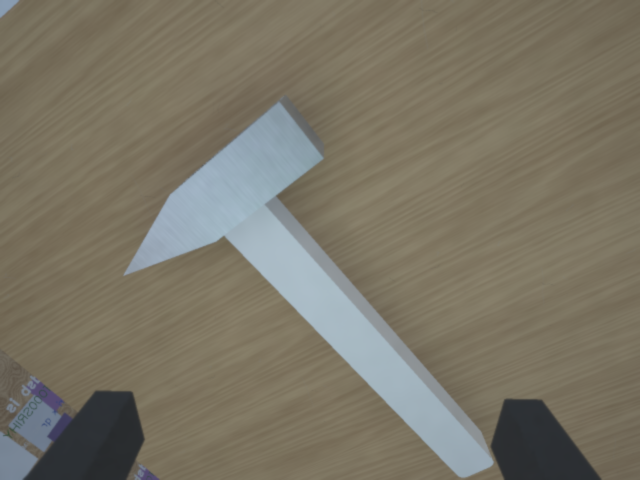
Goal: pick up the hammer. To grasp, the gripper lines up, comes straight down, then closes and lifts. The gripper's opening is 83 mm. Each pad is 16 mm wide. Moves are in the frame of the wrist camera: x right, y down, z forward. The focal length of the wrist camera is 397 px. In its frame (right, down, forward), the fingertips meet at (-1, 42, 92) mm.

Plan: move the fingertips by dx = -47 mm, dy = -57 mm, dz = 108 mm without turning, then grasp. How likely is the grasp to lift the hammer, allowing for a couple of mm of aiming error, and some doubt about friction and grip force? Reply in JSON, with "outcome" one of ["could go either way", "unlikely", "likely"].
{"outcome": "could go either way"}
